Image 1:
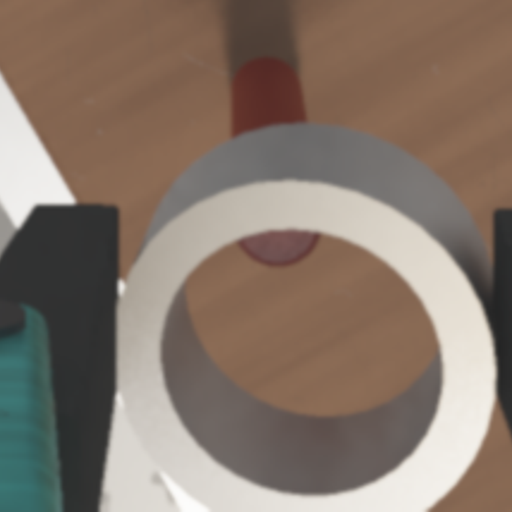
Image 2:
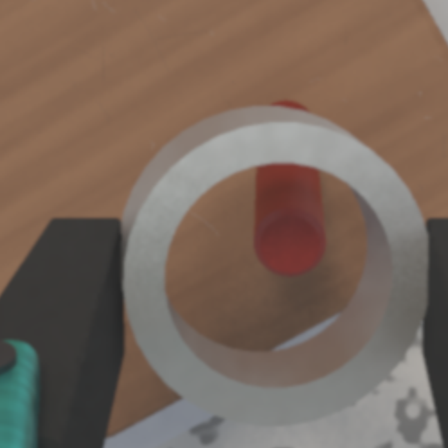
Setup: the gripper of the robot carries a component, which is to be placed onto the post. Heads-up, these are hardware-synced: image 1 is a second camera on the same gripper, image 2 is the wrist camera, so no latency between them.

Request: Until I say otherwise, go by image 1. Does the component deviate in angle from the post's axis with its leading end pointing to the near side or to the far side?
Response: Near side
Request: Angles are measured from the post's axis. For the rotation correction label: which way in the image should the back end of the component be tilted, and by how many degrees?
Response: Right, 9°
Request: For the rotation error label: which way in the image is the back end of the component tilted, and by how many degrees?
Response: Left, 9°
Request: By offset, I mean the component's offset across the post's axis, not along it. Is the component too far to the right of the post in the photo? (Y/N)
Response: Y
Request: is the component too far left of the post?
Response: no
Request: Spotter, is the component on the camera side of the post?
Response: No
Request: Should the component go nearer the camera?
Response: Yes
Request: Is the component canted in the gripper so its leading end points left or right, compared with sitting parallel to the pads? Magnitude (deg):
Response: Right, 8°
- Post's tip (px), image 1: (277, 224)
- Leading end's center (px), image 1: (315, 292)
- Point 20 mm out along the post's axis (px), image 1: (286, 328)
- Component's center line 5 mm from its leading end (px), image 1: (308, 328)
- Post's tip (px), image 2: (290, 244)
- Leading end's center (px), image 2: (262, 248)
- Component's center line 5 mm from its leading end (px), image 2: (271, 262)
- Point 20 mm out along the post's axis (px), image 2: (293, 337)
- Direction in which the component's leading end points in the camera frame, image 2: [-0.14, -0.14, 0.98]
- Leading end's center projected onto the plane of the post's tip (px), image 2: (262, 219)
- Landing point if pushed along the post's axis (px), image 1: (311, 257)
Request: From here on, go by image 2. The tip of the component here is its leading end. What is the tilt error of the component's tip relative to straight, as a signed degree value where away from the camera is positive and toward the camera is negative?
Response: +7°
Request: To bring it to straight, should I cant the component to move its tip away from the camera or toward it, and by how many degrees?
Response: Tip toward the camera, 7°
